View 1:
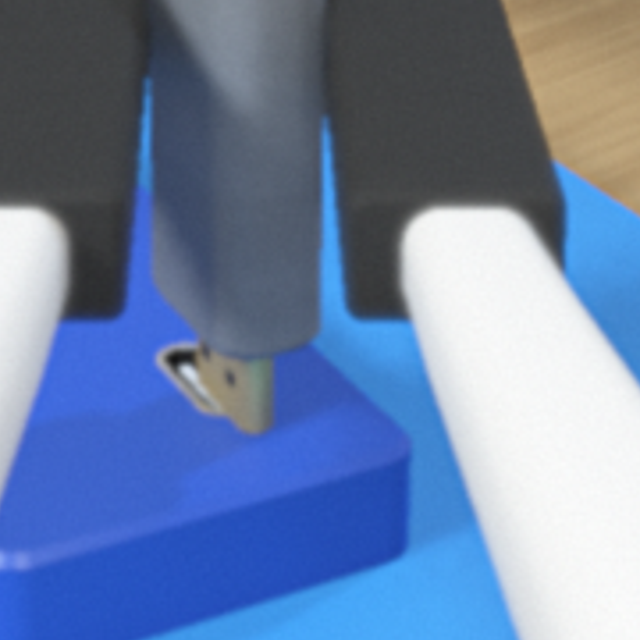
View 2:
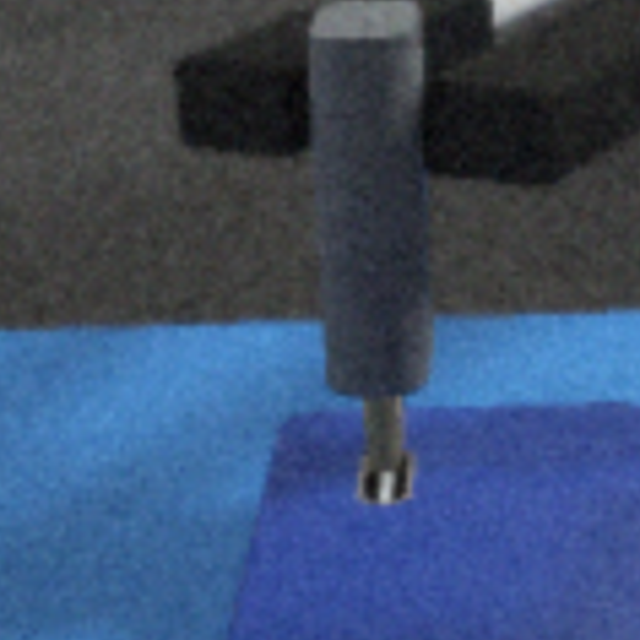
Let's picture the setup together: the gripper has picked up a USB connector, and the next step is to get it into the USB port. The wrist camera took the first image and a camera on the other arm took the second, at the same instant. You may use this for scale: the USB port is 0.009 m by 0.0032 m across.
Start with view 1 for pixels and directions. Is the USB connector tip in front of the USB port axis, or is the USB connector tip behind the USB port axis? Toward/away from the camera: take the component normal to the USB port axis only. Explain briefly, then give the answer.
View 1: tip at (235, 404), USB port at (205, 378)
View 2: tip at (386, 451), USB port at (386, 476)
Let g be the gap along the axis, d the offset away from view 1's camera, and s the offset to the right in view 1
s ≈ 2.0 mm
In view 1 it looks -1.7 mm out along the axis: 0.86 g + 0.51 d = -1.7
In view 2 it looks 1.8 mm out along the axis: 0.91 g - 0.35 d + 0.21 s = 1.8
Solving: g = 0.1 mm, d = -3.6 mm
Answer: In front
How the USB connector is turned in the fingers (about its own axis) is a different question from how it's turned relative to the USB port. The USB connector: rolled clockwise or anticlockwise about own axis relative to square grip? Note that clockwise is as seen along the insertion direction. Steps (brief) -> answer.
Across its tip, its midline runs from (217, 409) to (252, 400)
Square in the fingers, that would run from (215, 404) to (254, 404)
So it's rolled about 26° anticlockwise
Answer: Anticlockwise
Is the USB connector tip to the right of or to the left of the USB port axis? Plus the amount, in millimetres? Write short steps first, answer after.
Tip at (235, 404), USB port at (205, 378)
Gap along the axis ≈ 0.2 mm
Pushed straight in, it lands at (235, 406)
Its miss has a component of 29.9 px to the right
Scale that way ≈ 15.14 px/mm
Offset = 29.9 / 15.14 = 2.0 mm
Answer: Right, 2.0 mm
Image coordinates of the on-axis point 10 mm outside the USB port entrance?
(204, 244)
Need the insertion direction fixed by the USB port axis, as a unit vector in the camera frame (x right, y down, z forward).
[0.00, 0.94, 0.35]
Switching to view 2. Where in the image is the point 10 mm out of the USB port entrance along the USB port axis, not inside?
(380, 348)
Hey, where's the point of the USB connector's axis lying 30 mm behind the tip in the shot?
(367, 67)
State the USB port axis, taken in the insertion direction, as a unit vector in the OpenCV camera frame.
[0.04, 0.98, 0.22]
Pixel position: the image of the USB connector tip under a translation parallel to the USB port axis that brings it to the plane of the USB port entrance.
(386, 453)
